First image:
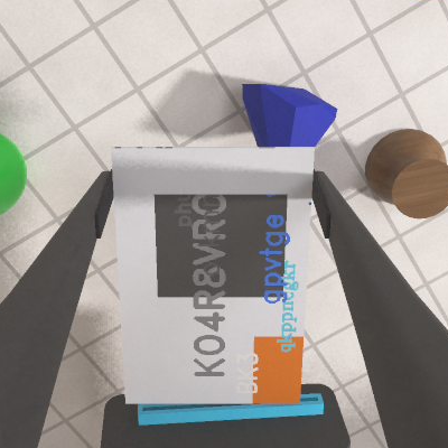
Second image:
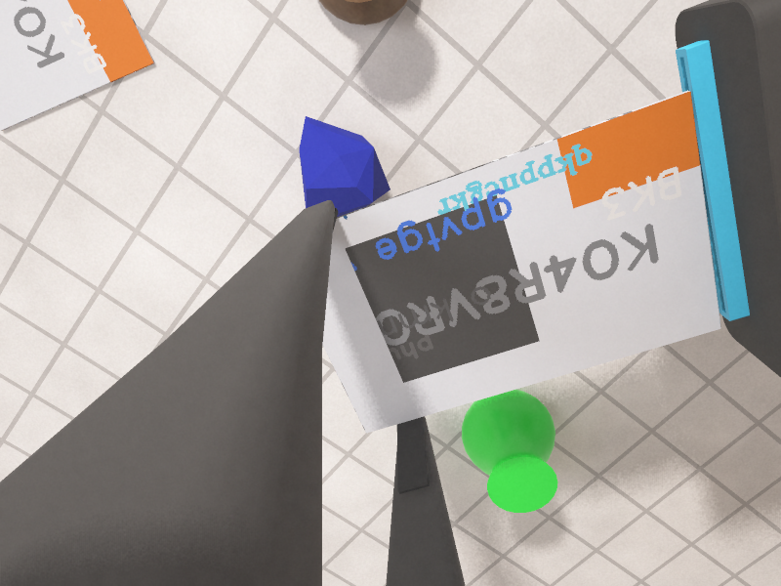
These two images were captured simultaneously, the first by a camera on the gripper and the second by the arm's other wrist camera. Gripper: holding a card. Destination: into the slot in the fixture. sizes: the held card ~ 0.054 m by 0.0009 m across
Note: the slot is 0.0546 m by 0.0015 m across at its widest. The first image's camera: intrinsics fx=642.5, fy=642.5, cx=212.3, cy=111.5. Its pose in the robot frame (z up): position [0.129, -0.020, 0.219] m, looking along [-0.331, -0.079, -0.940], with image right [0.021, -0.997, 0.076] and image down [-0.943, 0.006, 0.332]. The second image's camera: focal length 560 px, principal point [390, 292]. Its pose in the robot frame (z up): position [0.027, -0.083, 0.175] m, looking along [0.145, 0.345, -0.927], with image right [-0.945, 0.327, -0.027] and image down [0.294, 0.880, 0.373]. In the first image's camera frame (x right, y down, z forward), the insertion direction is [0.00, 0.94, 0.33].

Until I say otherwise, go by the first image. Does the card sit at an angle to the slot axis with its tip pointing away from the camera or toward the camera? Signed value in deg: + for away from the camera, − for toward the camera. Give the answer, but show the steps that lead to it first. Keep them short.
If it were straight, the card would be seen about 46° from end-on
It's seen about 46° from end-on
Its tail end leans 46 - 46 = 0°
Answer: 0
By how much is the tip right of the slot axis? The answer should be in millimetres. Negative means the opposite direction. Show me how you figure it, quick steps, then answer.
Tip at [212, 403], slot at [231, 403]
Gap along the axis ≈ 0.2 mm
Pushed straight in, it lands at [212, 403]
Its miss has a component of 18.3 px left
Scale that way ≈ 3.22 px/mm
Offset = 18.3 / 3.22 = 5.7 mm
Answer: -5.7
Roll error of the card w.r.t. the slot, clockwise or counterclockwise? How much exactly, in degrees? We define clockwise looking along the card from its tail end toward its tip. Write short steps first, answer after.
Across its tip, its midline runs from [130, 403] to [295, 403]
Matched to the slot, that would run from [129, 408] to [294, 398]
So it's rolled about 4° clockwise
Answer: clockwise, 4°
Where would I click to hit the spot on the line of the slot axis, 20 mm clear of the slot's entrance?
[231, 351]
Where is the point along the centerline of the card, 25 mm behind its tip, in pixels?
[212, 336]
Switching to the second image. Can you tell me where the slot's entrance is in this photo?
[704, 195]
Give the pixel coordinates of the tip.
[706, 220]
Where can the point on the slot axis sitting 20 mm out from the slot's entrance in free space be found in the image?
[605, 227]
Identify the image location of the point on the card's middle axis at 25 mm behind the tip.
[586, 259]
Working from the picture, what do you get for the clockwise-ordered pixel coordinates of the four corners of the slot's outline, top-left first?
[680, 61], [684, 61], [725, 310], [721, 307]
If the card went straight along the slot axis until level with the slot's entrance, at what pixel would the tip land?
[707, 220]
